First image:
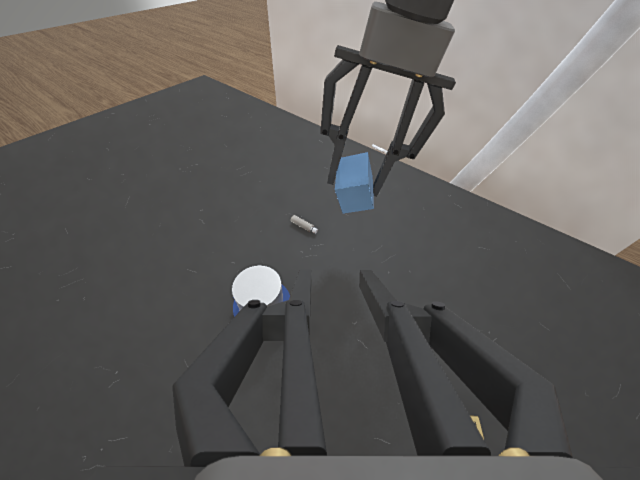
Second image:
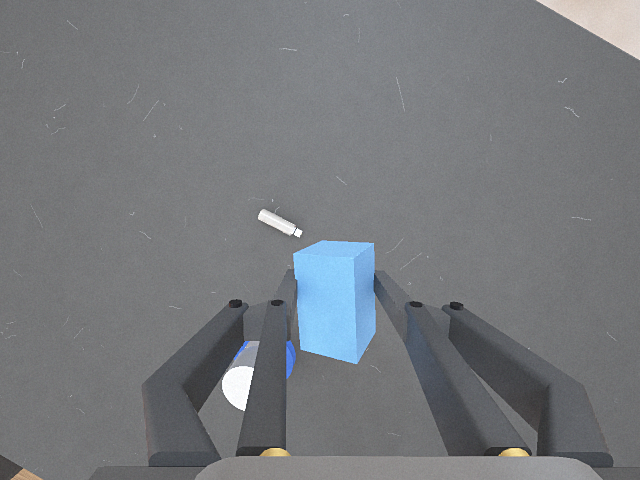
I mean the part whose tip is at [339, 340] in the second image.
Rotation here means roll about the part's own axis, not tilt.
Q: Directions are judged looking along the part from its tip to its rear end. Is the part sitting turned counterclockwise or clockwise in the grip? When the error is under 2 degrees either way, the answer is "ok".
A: counterclockwise
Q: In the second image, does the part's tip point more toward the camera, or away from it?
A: away
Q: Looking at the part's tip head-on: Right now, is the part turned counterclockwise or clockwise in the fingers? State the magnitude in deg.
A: counterclockwise, 28.0 degrees
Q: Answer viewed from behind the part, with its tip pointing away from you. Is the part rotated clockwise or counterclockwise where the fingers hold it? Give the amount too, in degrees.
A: clockwise, 28.0 degrees
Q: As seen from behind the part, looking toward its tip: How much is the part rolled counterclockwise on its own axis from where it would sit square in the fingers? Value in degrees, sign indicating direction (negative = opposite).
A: -28.0
